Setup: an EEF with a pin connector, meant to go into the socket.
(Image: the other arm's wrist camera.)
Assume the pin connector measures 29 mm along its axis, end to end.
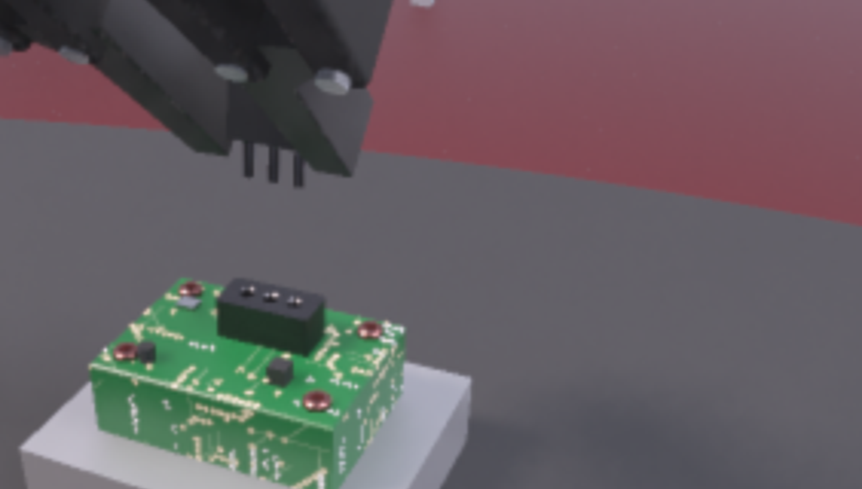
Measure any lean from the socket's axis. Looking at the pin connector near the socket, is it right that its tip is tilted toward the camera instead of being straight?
Yes
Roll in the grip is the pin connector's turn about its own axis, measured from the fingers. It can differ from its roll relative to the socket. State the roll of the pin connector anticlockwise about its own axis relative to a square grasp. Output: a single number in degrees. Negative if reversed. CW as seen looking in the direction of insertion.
0.1
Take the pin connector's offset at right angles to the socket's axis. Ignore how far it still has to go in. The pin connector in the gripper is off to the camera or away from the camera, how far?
To the camera, 2.1 mm.
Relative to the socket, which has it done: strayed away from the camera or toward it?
toward
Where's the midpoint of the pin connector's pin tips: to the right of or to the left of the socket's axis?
right
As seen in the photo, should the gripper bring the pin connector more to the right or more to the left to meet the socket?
It should bring it more to the left.
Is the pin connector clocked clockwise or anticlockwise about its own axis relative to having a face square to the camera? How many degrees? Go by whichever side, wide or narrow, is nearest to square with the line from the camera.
25.7° clockwise
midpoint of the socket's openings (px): [270, 297]
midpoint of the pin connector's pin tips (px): [273, 181]
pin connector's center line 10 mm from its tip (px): [274, 128]
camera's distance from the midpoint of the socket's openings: 22.1 cm
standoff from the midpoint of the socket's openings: 25.8 mm
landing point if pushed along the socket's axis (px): [278, 303]
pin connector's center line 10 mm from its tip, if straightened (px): [270, 130]
